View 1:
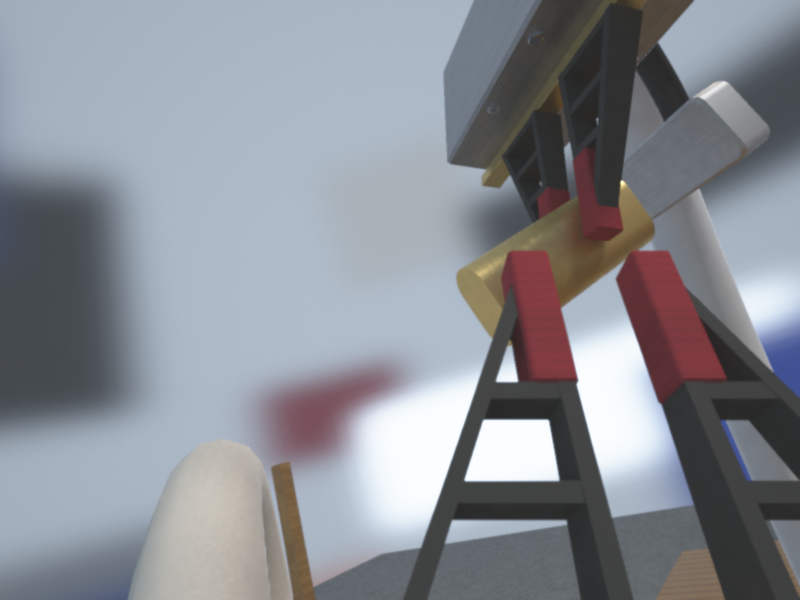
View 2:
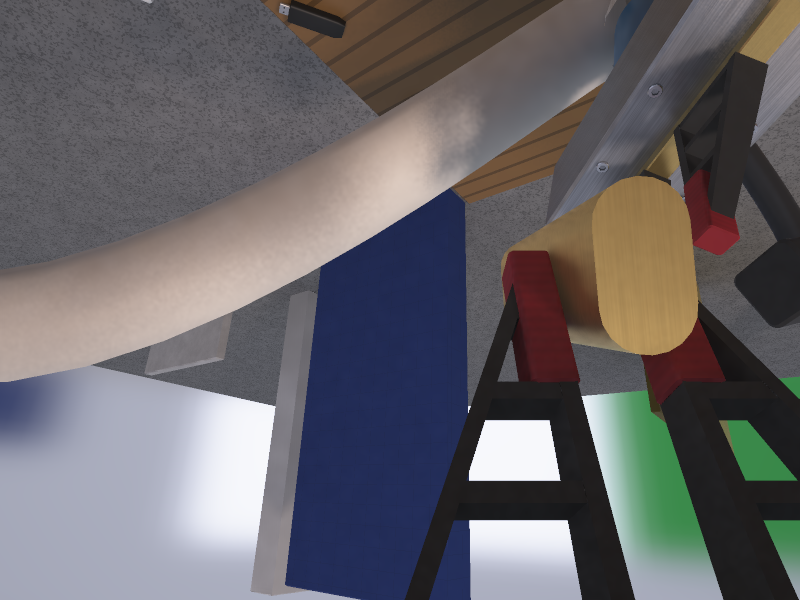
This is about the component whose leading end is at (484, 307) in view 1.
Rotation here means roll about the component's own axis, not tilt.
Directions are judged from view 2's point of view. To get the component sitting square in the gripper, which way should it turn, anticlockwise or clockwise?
clockwise
